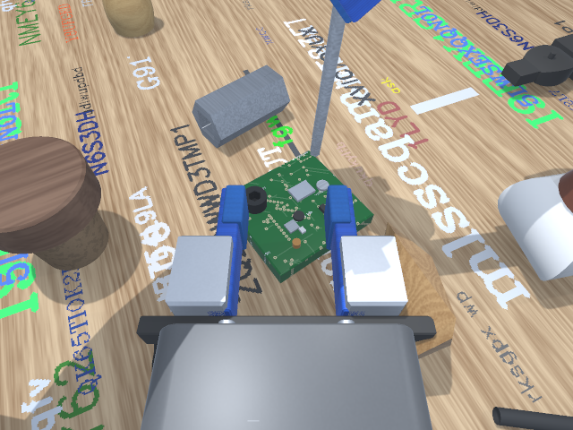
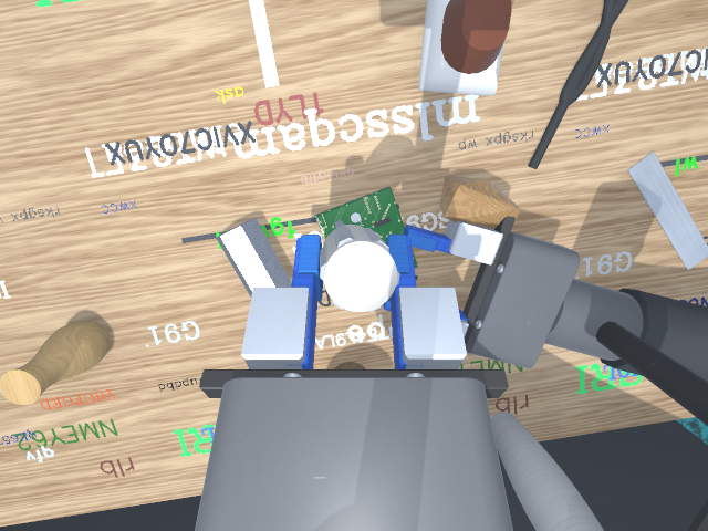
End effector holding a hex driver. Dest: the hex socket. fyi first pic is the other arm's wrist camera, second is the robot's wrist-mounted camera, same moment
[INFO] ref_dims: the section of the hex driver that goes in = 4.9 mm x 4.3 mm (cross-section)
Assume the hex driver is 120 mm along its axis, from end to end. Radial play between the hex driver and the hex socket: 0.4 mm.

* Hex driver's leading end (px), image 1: [314, 153]
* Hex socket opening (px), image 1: [254, 195]
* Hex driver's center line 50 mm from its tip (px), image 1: [330, 63]
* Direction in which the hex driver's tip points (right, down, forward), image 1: [-0.05, 0.51, 0.86]
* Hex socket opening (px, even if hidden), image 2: [359, 273]
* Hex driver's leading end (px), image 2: [339, 224]
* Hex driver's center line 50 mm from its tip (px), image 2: [345, 238]
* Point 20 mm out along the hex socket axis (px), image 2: [361, 283]
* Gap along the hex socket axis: 6 mm
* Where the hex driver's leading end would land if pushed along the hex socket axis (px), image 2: [339, 222]
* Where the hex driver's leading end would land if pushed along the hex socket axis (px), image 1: [313, 162]
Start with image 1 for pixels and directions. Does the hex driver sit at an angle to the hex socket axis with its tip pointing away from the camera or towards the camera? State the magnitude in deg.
Away, 3°
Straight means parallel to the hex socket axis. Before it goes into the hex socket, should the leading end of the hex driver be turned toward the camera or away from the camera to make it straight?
toward
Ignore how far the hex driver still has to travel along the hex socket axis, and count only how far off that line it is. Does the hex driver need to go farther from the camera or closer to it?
Closer to the camera, by 21 mm.
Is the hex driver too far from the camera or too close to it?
Too far from the camera, by 21 mm.
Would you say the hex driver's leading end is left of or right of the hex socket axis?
Right
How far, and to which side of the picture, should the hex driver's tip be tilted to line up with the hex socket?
2° to the right
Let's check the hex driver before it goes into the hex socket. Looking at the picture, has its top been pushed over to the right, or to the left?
Right
